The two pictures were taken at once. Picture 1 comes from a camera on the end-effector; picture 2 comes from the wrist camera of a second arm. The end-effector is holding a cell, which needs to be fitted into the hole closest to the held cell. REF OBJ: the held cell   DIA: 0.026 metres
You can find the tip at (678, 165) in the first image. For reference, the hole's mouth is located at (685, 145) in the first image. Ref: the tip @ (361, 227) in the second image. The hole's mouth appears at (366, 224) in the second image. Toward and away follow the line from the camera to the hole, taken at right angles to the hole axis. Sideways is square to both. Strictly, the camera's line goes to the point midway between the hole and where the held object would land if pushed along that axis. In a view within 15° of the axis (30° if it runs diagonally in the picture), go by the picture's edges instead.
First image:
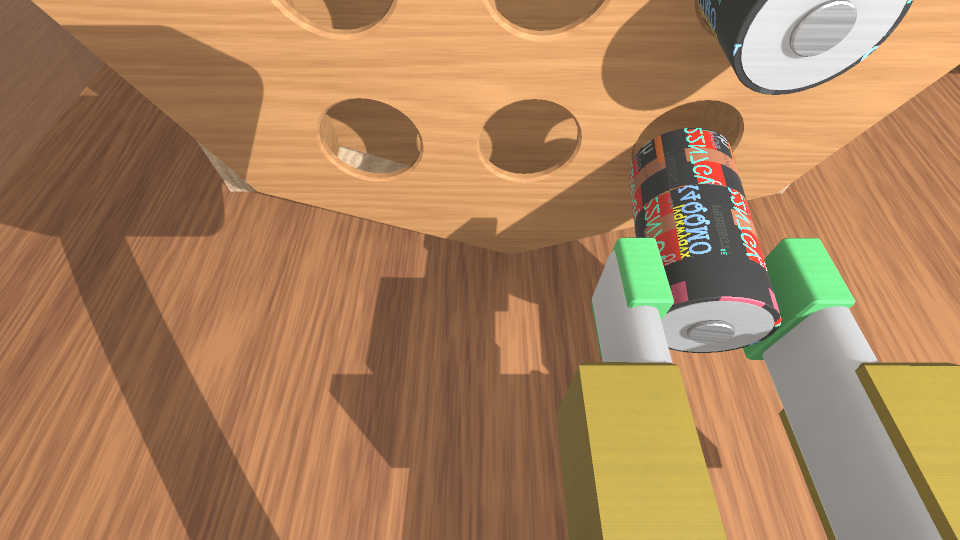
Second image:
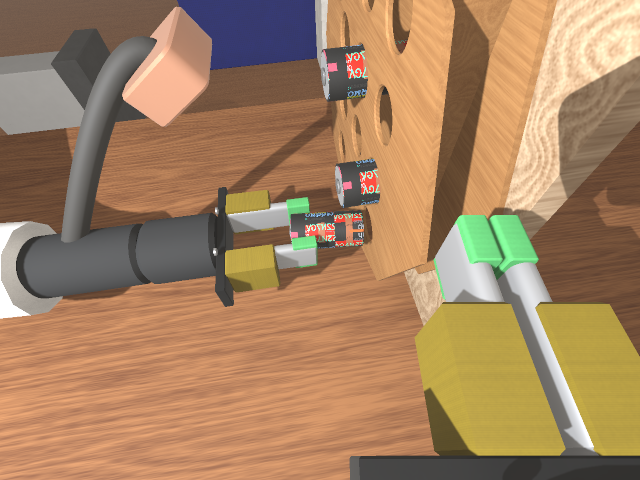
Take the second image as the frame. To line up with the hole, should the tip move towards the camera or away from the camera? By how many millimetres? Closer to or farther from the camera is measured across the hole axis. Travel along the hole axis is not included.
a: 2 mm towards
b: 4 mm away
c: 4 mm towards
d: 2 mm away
c
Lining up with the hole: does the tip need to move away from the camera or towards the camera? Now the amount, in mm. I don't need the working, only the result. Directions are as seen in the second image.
4 mm towards
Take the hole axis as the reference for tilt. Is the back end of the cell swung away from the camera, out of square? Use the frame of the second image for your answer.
Yes
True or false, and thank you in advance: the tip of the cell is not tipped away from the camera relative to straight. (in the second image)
True
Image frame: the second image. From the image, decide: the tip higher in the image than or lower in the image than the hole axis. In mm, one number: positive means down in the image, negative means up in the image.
2
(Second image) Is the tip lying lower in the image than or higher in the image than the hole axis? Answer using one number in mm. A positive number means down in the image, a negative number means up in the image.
2
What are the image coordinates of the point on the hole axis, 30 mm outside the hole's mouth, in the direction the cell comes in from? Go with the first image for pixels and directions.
(718, 232)
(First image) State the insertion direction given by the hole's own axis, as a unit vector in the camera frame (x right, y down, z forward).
[0.00, -0.84, 0.55]
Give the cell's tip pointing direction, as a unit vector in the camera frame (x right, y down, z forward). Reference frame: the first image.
[0.11, -0.83, 0.55]
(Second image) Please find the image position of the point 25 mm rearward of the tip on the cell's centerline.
(326, 229)
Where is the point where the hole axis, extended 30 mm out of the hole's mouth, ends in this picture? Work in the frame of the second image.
(324, 231)
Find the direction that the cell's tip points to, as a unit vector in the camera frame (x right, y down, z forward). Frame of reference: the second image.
[1.00, -0.06, 0.01]
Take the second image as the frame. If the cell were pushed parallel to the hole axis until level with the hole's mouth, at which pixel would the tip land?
(365, 227)
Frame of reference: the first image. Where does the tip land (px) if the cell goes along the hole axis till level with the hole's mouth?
(675, 157)
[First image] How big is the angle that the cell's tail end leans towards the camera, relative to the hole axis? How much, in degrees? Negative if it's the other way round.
4
